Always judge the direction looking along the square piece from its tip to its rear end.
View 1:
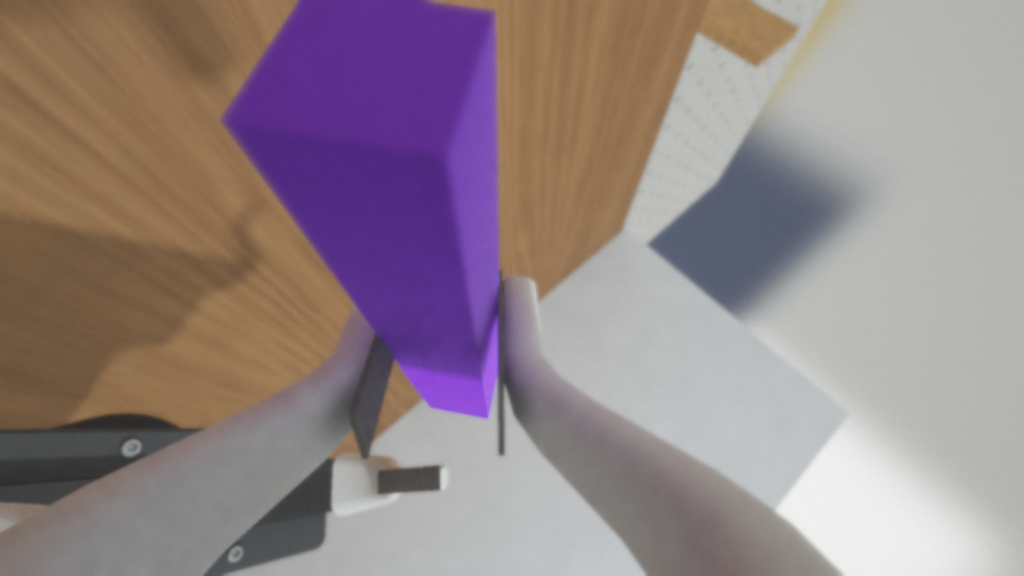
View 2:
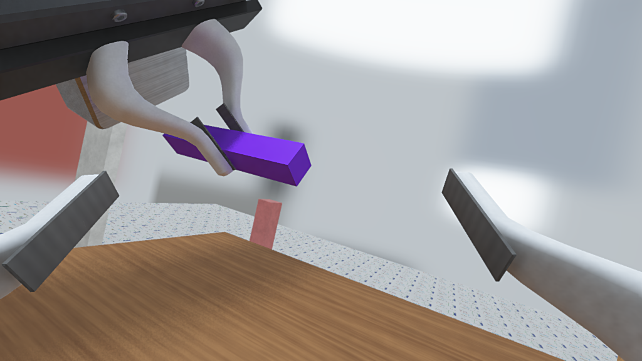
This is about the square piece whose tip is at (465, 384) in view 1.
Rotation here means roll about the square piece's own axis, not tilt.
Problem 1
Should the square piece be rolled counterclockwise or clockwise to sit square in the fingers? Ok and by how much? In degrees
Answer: clockwise, 11.8°

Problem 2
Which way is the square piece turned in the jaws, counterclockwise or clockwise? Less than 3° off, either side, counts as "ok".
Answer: counterclockwise
